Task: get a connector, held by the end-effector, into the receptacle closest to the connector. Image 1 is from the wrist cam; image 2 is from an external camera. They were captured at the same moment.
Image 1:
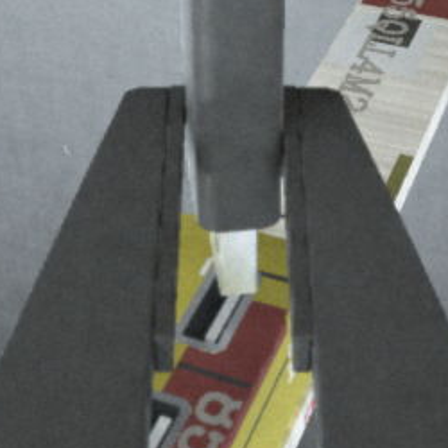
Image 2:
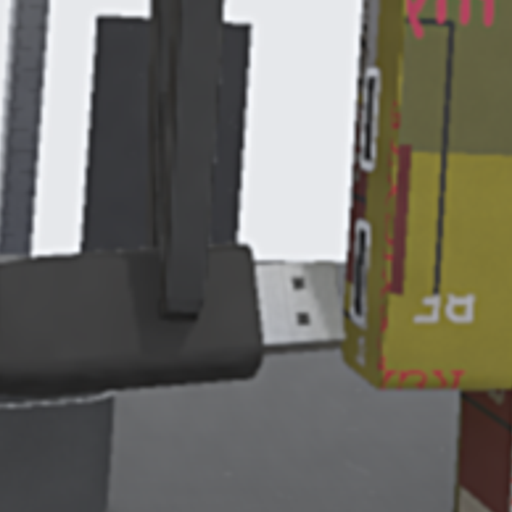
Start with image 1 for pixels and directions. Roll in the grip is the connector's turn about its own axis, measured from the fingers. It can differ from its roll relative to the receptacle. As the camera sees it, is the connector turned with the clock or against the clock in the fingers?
against
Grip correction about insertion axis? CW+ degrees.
+8°
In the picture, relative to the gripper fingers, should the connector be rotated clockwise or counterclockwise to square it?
It should be rotated clockwise.
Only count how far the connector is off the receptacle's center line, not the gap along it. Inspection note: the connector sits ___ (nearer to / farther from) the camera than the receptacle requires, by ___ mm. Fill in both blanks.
Farther from, 4.0 mm
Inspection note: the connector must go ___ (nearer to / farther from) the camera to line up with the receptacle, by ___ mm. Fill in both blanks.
Nearer to, 4.0 mm
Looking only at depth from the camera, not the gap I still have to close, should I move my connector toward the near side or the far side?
Toward the near side.
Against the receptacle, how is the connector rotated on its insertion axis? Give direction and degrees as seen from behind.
Anticlockwise 31°
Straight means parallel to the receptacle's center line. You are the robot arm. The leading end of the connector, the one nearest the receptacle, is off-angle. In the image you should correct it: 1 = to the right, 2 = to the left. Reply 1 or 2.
1
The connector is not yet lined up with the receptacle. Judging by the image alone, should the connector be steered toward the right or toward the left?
Toward the left
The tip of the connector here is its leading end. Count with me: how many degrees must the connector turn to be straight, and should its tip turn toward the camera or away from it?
4 degrees, away from the camera.
